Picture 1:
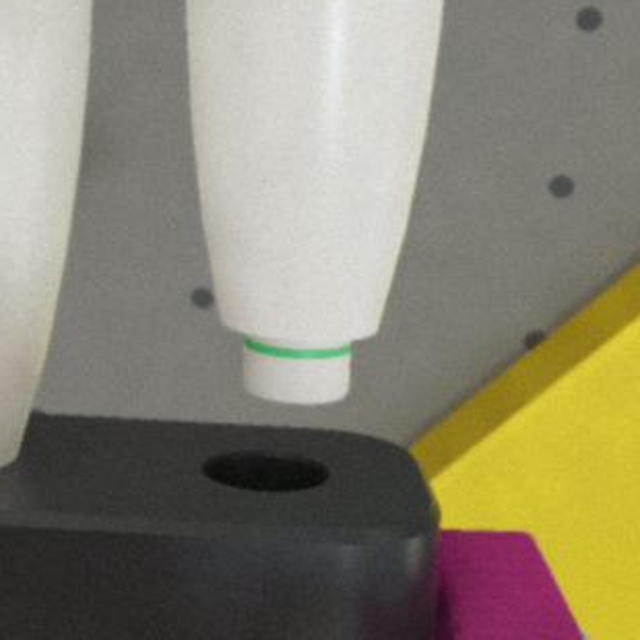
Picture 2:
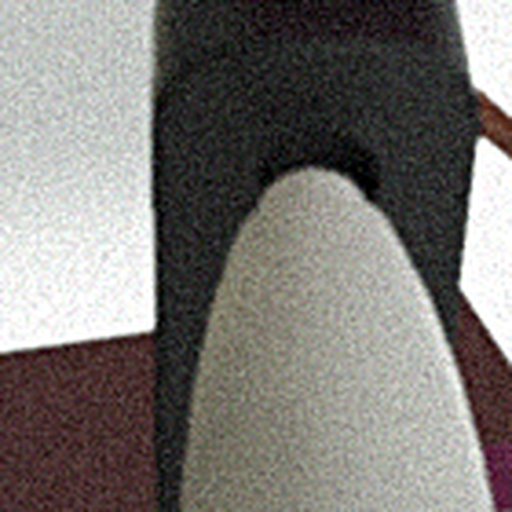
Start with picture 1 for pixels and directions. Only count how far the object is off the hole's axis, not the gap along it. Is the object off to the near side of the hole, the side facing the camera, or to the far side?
far
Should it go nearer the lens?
Yes
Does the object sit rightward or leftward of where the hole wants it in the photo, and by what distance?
Rightward, 2 mm
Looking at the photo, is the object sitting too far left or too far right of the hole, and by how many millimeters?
Too far right, 2 mm
